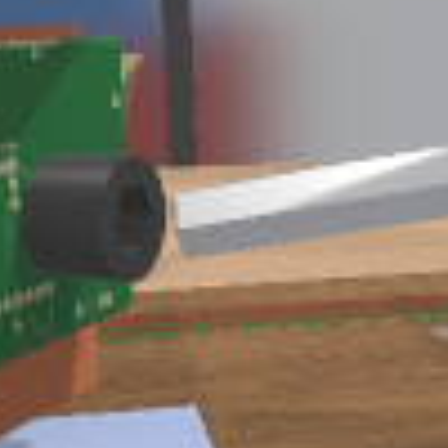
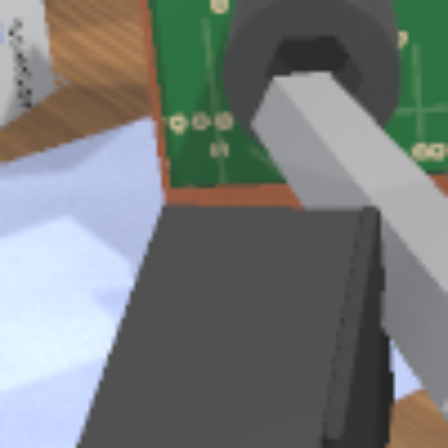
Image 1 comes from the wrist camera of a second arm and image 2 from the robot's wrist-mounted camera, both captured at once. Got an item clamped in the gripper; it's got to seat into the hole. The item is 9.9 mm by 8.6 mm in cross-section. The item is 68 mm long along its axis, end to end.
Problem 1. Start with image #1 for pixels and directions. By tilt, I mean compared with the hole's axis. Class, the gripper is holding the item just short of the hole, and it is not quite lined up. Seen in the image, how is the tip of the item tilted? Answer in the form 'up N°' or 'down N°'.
down 12°
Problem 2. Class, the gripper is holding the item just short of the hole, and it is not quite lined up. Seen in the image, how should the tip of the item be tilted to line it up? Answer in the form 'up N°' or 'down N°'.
up 12°
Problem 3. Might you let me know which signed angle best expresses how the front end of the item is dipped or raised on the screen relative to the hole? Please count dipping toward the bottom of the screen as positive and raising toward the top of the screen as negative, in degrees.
+12°
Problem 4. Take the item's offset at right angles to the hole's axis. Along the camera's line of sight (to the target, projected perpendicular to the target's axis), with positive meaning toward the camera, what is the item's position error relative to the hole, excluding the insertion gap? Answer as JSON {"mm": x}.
{"mm": 0.7}
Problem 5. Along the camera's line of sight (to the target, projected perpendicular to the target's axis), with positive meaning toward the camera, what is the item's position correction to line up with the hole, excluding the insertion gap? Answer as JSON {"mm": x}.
{"mm": -0.7}
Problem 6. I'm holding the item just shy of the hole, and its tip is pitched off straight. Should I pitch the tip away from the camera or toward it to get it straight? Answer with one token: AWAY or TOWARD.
AWAY
